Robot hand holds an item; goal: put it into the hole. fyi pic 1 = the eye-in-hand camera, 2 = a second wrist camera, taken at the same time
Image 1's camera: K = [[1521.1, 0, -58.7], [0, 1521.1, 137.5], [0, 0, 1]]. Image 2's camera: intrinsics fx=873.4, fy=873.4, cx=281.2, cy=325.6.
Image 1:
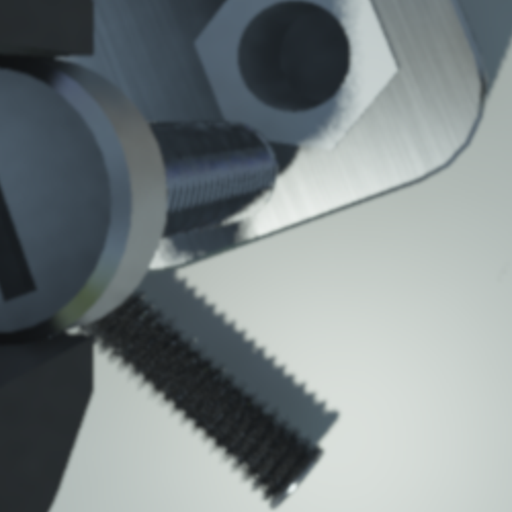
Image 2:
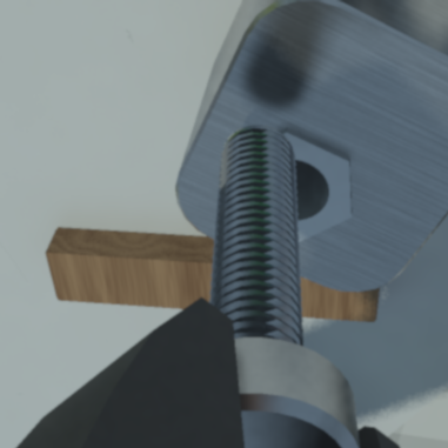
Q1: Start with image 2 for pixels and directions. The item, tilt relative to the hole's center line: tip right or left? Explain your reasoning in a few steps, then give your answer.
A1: Tip at (257, 156)
50 mm back along its center line: (254, 377)
If it were straight, that would be at (206, 392)
The difference has a component of 44.6 px right
At about 8.45 px/mm, that's 44.6 / 8.45 = 5.3 mm
Its tail end leans asin(5.3 / 50) = 6° that way, so its tip points left
So: Left

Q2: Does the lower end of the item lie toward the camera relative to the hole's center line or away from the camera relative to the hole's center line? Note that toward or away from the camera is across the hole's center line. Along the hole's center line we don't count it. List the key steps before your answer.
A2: Tip at (257, 156), hole at (291, 190)
Gap along the axis ≈ 10.2 mm
Pushed straight in, it lands at (265, 122)
Its miss has a component of 62.3 px toward the camera
Scale that way ≈ 4.83 px/mm
Offset = 62.3 / 4.83 = 12.9 mm
So: Toward

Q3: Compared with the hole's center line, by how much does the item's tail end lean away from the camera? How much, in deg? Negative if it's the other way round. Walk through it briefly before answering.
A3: If it were straight, the item would be seen about 35° from end-on
It's seen about 31° from end-on
Its tail end leans 35 - 31 = 4° toward the camera, so its tip points away from the camera
So: -4
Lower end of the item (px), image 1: (228, 171)
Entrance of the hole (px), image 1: (293, 56)
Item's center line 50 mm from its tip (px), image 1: (60, 191)
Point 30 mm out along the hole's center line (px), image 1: (256, 56)
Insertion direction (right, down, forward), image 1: [0.34, -0.05, 0.94]
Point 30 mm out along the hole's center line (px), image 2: (273, 305)
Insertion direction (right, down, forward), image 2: [0.10, -0.70, 0.70]
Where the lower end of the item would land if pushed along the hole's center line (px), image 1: (242, 165)
